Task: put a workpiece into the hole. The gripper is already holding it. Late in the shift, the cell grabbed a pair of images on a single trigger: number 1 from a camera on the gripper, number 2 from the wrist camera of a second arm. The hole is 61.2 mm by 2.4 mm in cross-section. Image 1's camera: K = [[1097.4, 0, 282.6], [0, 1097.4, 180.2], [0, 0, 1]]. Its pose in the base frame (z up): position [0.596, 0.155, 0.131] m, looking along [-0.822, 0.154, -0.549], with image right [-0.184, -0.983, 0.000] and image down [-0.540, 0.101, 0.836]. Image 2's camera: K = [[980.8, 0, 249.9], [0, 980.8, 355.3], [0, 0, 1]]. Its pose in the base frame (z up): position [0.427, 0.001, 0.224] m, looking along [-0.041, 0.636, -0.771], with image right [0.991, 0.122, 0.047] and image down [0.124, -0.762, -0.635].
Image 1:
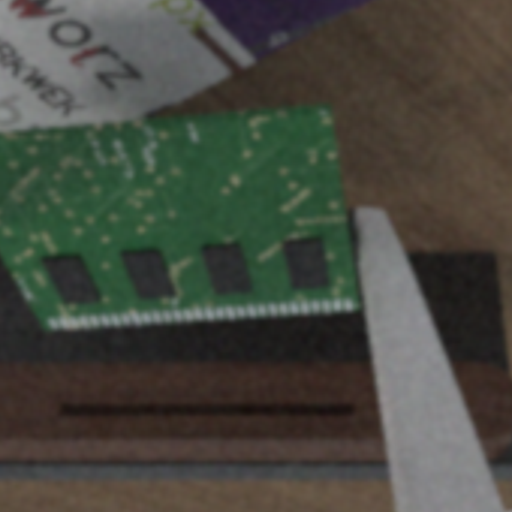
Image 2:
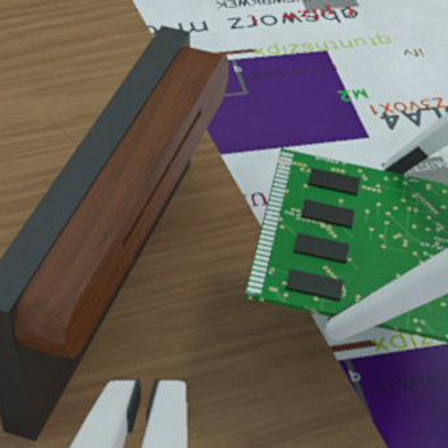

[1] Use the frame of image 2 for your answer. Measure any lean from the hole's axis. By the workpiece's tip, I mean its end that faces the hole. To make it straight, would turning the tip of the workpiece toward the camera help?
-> No

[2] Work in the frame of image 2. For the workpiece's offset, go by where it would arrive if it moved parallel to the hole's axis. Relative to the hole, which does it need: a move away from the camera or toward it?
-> toward

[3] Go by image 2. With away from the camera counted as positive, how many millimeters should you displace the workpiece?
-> -4.5 mm

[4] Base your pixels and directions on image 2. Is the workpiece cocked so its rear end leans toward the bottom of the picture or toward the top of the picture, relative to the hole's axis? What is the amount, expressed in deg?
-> Up, 2°

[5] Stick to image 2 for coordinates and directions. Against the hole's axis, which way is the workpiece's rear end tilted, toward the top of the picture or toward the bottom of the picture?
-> Up

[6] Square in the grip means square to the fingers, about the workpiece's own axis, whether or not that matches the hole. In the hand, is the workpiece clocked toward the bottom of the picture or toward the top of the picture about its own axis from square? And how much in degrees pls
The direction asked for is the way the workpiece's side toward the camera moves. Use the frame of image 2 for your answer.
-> 0°
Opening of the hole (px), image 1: (206, 409)
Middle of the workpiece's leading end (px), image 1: (200, 316)
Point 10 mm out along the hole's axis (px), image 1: (203, 390)
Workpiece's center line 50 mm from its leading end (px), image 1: (138, 149)
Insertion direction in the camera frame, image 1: [0.00, 0.55, 0.84]
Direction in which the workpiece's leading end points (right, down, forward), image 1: [0.13, 0.61, 0.78]
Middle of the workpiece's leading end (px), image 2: (263, 217)
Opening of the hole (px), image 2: (164, 173)
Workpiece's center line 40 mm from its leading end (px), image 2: (404, 248)
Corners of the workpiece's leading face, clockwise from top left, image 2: (280, 150), (279, 154), (244, 295), (245, 291)
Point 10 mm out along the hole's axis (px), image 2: (198, 181)
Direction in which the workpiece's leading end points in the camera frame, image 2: [-0.98, -0.22, 0.01]
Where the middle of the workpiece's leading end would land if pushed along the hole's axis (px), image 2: (164, 193)
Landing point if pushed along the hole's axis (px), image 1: (209, 378)
